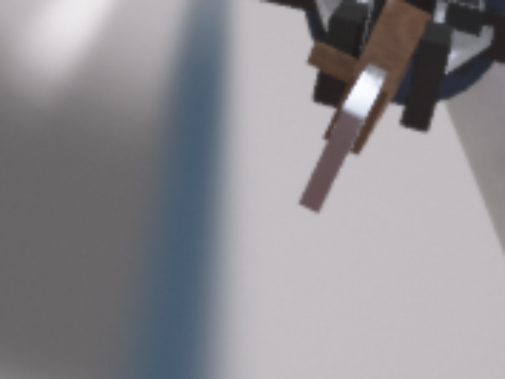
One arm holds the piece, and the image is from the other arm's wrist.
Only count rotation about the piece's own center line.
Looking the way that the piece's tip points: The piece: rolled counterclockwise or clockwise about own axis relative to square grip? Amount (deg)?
Counterclockwise, 11°

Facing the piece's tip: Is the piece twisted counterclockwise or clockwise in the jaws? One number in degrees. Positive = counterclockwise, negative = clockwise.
-11
